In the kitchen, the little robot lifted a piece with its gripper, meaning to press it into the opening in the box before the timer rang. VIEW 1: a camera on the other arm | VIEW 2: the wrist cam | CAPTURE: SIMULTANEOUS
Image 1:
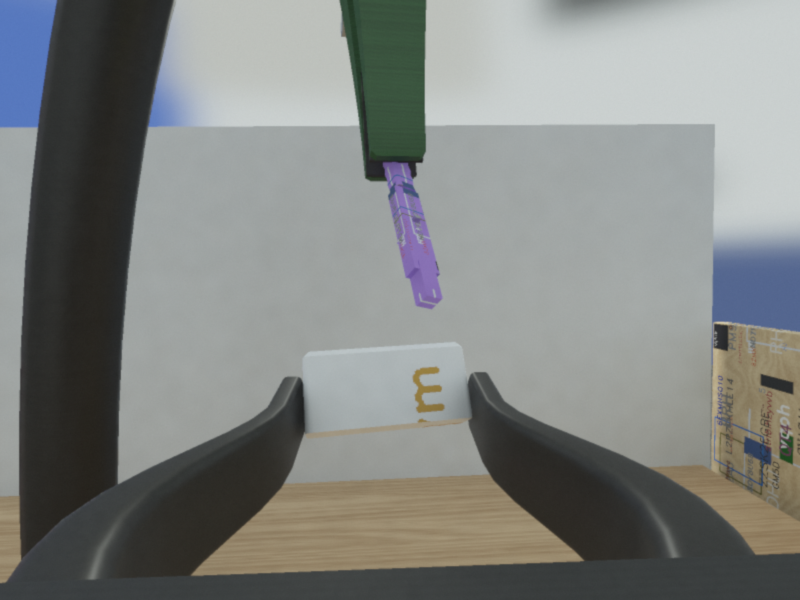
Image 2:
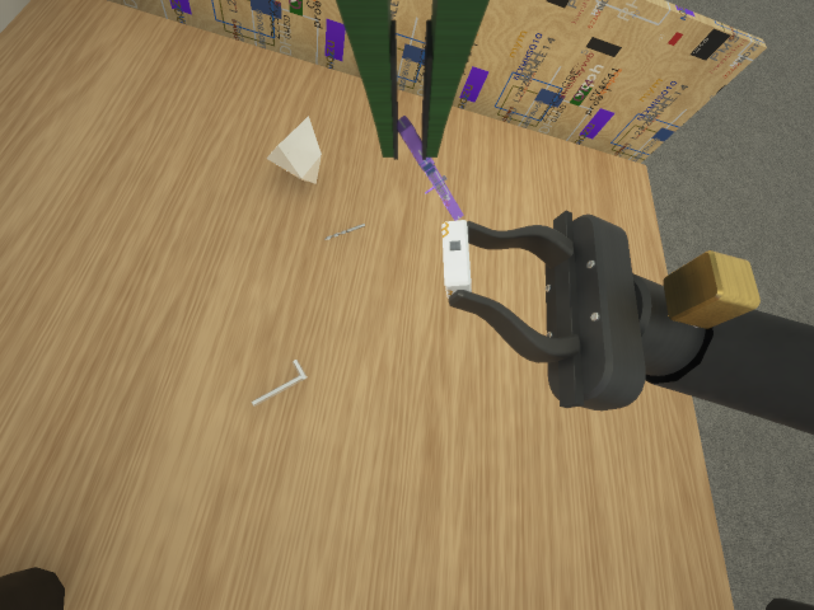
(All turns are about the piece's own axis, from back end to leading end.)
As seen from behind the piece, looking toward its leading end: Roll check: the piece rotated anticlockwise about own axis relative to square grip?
yes
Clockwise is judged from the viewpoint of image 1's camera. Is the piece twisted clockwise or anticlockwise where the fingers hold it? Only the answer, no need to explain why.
clockwise
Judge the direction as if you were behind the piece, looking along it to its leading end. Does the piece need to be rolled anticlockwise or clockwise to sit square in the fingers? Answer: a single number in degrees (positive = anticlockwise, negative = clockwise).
-26
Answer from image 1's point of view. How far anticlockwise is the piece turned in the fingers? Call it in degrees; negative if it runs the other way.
-26
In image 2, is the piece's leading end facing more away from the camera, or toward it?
away
